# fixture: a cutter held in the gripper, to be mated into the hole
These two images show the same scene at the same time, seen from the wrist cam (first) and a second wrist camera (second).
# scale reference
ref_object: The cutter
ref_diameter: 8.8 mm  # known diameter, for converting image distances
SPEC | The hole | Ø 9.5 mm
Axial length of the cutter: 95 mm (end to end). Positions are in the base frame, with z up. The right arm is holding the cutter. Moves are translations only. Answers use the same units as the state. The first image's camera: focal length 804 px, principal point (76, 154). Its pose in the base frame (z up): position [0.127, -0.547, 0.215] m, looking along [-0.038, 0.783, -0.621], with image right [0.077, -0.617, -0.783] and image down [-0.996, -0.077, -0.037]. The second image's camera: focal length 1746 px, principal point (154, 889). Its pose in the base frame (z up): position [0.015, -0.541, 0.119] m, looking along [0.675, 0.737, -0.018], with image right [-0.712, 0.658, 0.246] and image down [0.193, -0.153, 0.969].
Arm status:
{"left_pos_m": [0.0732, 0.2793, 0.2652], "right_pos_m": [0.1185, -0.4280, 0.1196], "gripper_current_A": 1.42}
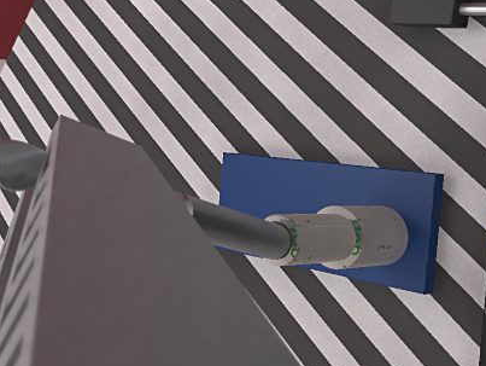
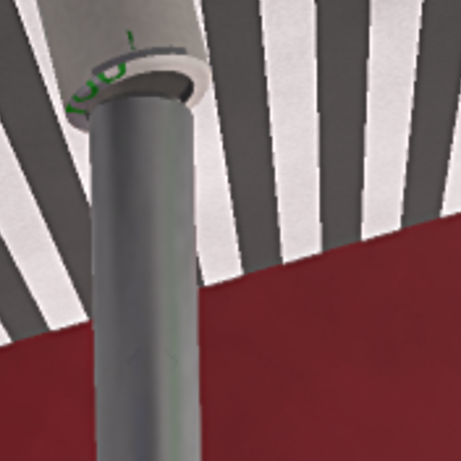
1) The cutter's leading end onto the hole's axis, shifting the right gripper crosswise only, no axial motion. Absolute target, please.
[0.1189, -0.4274, 0.1196]

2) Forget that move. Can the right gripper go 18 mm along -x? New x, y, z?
[0.1005, -0.4280, 0.1196]
